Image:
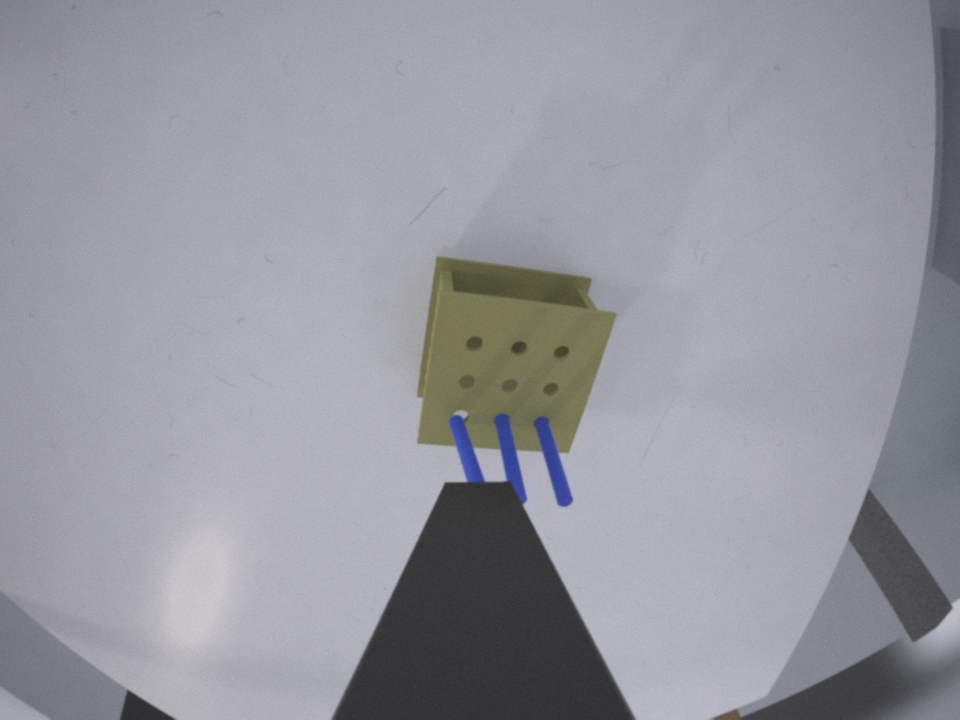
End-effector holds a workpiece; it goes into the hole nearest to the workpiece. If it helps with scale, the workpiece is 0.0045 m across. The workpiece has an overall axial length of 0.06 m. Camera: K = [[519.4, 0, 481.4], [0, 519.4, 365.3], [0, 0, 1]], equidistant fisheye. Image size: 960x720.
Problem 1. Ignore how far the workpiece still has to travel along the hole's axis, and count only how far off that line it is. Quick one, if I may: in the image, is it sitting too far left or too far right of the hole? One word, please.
left
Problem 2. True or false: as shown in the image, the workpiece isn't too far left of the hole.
False
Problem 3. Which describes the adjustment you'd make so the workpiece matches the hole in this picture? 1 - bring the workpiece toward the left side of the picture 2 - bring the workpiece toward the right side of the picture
2
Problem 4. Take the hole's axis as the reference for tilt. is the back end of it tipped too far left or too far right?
right
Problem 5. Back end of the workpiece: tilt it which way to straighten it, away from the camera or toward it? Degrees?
Away from the camera, 5.9°
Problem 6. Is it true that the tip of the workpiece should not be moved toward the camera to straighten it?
No
